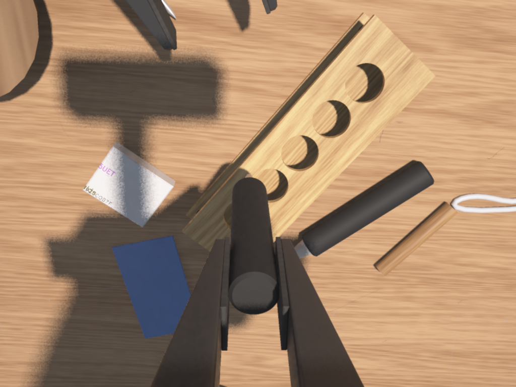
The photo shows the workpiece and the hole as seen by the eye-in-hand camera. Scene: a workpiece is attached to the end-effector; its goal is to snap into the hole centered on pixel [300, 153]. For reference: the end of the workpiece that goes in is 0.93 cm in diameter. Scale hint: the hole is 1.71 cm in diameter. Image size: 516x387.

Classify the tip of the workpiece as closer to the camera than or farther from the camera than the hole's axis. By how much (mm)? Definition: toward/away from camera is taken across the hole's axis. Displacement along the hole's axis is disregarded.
farther, 2 mm

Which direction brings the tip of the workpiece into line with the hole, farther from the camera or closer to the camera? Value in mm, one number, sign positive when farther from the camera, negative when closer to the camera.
-2
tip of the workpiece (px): (248, 175)
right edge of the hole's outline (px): (318, 149)
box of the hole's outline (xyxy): [281, 135, 318, 171]
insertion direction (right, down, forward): [-0.04, -0.39, 0.92]
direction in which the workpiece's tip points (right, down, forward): [-0.03, -0.39, 0.92]
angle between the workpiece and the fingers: 4°
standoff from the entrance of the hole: 10 mm
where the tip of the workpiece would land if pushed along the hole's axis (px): (248, 168)
